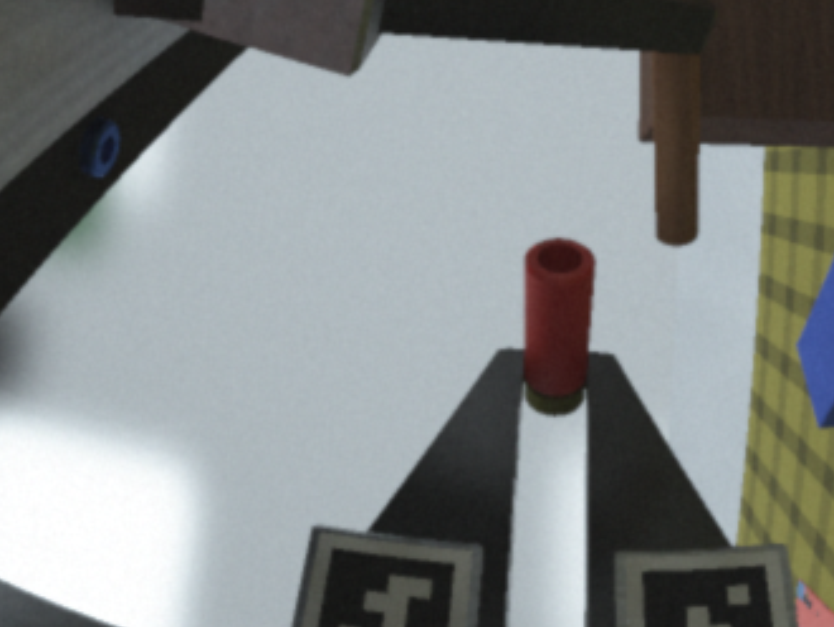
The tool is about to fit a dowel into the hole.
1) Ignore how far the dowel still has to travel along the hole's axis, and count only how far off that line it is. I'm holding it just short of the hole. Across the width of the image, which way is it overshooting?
To the right.
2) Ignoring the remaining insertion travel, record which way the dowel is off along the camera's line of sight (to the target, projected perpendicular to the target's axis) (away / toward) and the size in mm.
Away, 3 mm
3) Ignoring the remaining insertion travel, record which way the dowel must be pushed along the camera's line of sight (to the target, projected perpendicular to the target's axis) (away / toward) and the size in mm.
Toward, 3 mm
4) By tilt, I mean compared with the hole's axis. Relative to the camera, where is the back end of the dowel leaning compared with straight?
Away from the camera
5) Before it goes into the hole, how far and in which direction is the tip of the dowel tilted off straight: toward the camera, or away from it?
3.2° toward the camera
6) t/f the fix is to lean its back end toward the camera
true
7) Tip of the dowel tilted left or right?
Right
